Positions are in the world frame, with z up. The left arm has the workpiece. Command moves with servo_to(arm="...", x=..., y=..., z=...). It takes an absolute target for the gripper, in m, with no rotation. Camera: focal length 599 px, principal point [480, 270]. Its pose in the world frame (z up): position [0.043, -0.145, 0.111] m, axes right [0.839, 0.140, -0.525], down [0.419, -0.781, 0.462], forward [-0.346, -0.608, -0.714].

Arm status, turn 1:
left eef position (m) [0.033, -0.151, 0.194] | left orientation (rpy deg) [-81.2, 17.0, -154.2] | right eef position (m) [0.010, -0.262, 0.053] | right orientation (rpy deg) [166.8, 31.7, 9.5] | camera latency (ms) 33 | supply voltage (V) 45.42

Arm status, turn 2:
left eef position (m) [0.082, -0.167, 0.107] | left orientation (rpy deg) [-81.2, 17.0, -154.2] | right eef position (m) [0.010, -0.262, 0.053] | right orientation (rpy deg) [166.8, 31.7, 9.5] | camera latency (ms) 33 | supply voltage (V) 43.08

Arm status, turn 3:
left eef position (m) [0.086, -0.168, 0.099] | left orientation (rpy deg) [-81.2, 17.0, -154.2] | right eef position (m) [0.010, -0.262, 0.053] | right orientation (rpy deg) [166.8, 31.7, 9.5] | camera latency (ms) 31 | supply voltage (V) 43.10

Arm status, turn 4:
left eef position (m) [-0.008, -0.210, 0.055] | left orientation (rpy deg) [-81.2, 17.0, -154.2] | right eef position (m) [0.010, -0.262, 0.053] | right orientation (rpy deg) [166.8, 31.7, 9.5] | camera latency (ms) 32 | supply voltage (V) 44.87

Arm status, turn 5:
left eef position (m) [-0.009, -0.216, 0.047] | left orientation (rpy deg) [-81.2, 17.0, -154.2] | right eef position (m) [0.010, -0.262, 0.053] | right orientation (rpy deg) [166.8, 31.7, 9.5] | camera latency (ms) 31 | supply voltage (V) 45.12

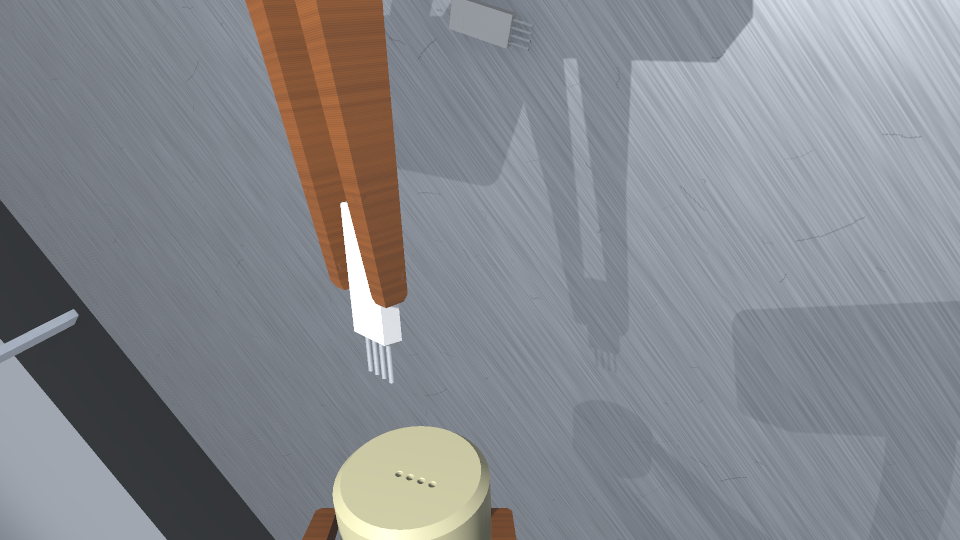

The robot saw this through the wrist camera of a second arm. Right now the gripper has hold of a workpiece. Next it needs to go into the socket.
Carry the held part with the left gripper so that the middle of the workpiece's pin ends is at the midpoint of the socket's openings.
servo_to(arm="left", x=0.002, y=-0.238, z=0.048)
